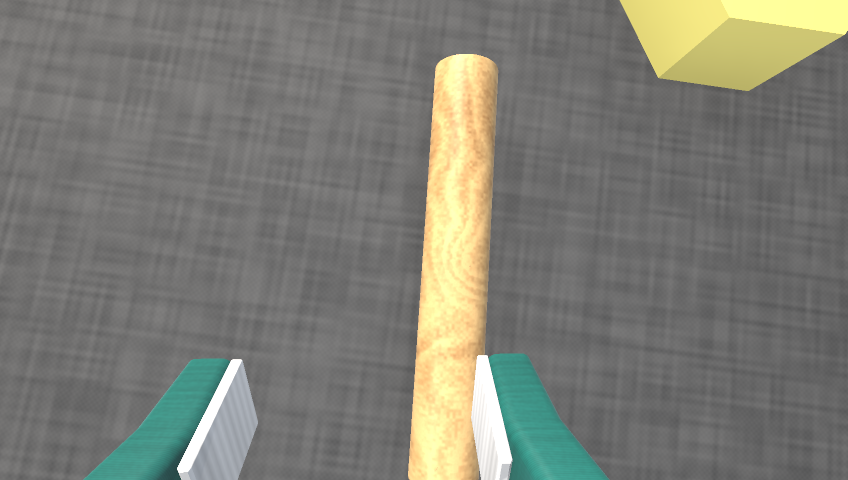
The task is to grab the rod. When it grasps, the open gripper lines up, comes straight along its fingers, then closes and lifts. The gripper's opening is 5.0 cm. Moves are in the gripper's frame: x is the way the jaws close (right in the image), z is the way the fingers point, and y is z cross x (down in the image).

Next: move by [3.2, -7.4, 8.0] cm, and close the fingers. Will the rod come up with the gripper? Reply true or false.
false

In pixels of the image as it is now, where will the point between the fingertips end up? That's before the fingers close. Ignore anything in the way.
[475, 18]

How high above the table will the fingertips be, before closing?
6.2 cm

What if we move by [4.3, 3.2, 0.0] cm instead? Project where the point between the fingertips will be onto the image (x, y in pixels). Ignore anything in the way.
[532, 471]

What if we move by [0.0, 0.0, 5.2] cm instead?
[377, 266]
